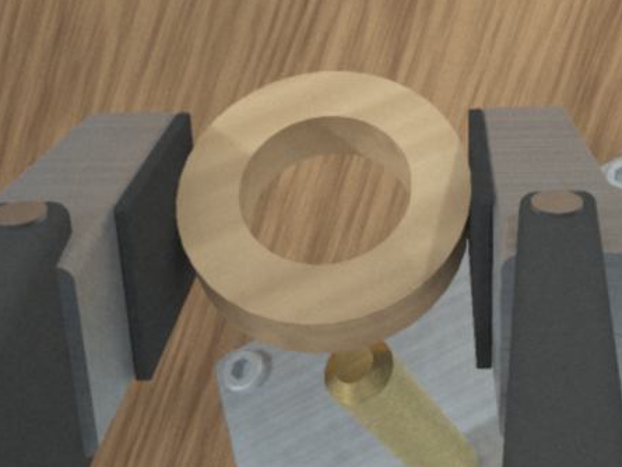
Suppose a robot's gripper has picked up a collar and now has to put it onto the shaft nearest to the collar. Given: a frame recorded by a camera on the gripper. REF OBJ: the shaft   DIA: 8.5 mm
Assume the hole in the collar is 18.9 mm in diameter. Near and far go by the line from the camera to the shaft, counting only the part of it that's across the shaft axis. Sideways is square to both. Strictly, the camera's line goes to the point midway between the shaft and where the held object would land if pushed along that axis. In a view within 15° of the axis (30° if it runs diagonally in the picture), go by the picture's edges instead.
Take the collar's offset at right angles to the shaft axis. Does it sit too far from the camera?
Yes.

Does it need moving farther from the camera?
No.

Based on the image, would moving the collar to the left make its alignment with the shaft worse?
No

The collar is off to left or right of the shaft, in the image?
Right

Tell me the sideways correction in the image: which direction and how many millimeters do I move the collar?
Left, 8.4 mm

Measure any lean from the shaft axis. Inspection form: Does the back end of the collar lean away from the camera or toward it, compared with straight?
The back end leans 11° toward the camera.

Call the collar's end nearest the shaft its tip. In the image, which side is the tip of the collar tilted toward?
Left

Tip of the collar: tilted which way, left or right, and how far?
12° to the left

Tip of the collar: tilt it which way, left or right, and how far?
12° to the right
